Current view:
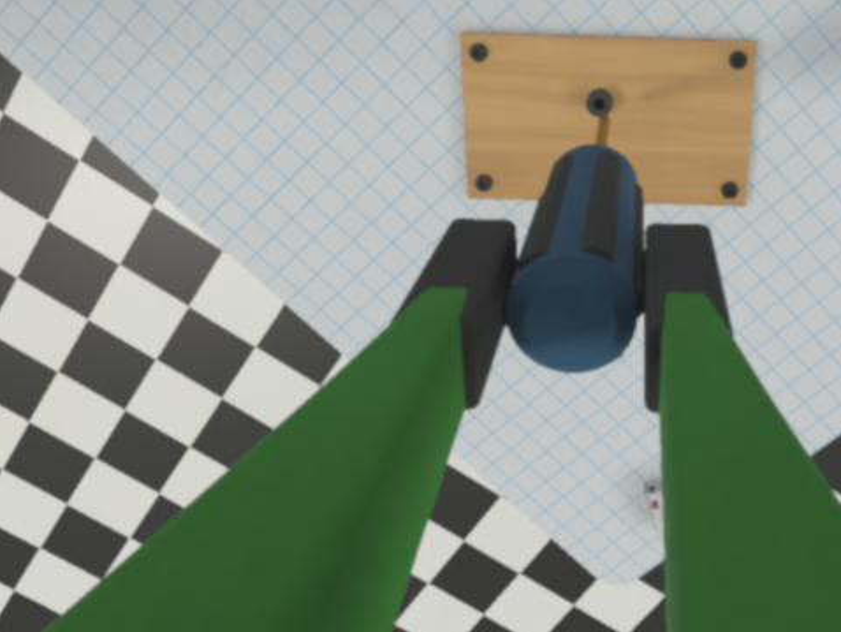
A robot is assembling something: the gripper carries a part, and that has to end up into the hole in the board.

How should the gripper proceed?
Tilt the part's rear end 3 degrees toward the top of the picture, pivoting on its tip. Move the part 2 mm to the left and 2 mm toward the top of the picture. Then push it straight in.
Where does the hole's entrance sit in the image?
(599, 104)
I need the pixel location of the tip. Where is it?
(605, 119)
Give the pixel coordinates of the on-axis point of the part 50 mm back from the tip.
(595, 173)
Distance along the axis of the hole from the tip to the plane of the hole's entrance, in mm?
Can't tell exactly when looking along the axis: probably 0 to 23 mm. A side view would help.
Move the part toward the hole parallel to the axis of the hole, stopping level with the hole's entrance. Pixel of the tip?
(607, 111)
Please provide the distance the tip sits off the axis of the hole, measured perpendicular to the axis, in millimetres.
3 mm
